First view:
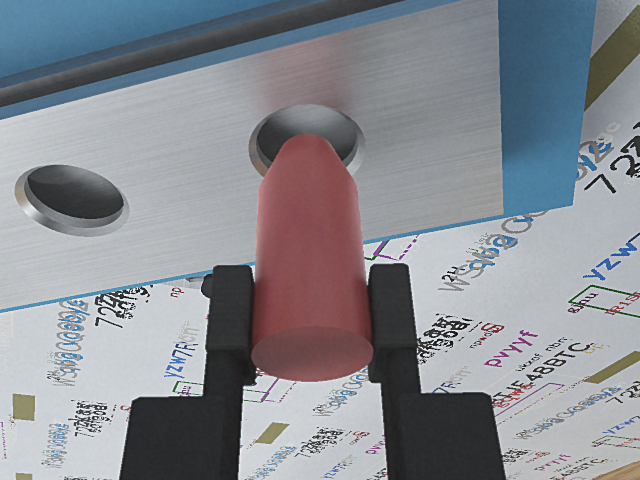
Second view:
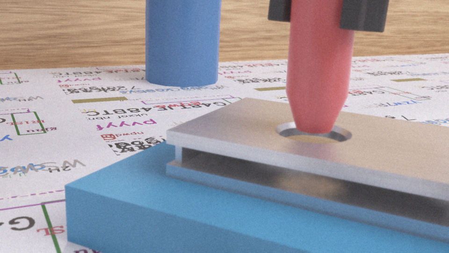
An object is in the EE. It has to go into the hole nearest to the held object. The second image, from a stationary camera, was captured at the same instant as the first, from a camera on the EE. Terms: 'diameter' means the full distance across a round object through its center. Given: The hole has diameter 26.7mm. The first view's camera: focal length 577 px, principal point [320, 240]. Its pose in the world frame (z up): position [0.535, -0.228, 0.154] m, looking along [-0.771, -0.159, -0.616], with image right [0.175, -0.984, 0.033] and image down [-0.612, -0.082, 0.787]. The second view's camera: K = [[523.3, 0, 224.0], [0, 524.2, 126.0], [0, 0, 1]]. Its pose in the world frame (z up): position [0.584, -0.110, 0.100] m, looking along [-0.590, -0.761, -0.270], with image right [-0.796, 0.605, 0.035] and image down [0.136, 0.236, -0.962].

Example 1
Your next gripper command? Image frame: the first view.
It's lined up and straight, so guide it straight in.
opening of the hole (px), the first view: [307, 151]
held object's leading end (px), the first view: [306, 154]
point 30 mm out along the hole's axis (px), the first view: [310, 242]
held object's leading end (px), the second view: [313, 128]
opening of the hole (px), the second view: [313, 131]
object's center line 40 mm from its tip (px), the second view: [322, 26]
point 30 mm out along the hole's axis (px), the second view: [319, 56]
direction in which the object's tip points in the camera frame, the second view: [-0.04, 0.96, 0.27]
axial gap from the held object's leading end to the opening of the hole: 1.2 mm
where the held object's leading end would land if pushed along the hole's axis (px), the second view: [313, 131]
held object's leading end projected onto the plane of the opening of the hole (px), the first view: [306, 150]
